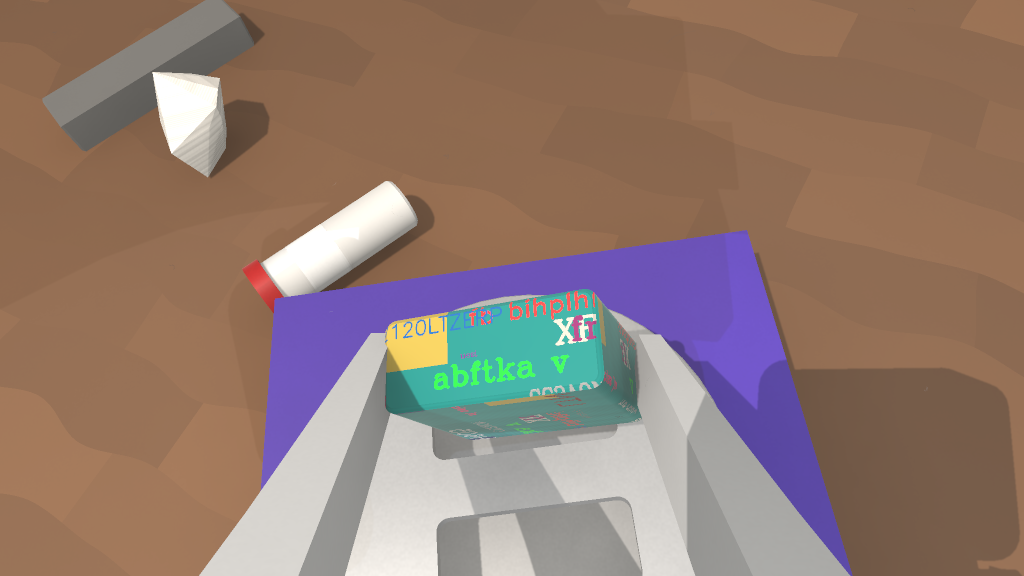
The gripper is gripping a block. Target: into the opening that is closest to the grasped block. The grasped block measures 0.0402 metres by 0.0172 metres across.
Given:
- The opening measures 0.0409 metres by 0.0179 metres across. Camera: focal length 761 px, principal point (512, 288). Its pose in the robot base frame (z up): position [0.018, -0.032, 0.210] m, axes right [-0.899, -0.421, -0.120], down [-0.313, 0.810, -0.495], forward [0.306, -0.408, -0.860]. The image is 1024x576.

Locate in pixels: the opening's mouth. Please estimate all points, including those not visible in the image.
(521, 410)
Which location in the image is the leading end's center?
(549, 391)
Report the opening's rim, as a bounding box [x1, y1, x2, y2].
[430, 361, 619, 461]
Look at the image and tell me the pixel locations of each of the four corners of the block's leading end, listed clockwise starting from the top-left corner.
(466, 368), (635, 343), (643, 417), (468, 437)
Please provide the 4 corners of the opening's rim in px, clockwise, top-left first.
(430, 386), (606, 361), (619, 437), (433, 461)
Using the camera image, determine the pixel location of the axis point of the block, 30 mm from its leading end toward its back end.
(498, 359)
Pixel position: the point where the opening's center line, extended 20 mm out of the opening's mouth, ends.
(510, 375)
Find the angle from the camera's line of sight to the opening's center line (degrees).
22 deg
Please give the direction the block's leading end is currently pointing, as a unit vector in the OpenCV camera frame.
[0.35, 0.31, 0.88]
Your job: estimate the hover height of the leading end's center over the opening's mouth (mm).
8 mm
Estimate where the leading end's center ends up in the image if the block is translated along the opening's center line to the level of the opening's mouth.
(552, 405)
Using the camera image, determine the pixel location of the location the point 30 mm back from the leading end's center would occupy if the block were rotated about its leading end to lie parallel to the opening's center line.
(536, 328)
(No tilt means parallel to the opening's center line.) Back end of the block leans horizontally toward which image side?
Left
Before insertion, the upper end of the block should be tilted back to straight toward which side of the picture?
Right
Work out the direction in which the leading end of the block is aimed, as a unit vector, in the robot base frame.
[-0.14, -0.26, -0.96]
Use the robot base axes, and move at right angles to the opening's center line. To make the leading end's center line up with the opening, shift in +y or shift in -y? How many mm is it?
+y, 4 mm
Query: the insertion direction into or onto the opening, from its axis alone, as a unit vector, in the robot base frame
[0.00, 0.00, -1.00]
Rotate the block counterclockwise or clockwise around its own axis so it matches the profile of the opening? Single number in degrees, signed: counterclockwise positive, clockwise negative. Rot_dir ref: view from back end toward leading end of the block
5
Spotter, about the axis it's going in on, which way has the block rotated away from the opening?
Clockwise
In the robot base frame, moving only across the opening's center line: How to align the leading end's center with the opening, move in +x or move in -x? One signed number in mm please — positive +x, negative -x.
6
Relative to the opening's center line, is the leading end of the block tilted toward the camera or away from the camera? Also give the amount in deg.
away, 7 deg
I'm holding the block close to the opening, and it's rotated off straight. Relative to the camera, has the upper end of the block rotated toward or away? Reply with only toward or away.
toward
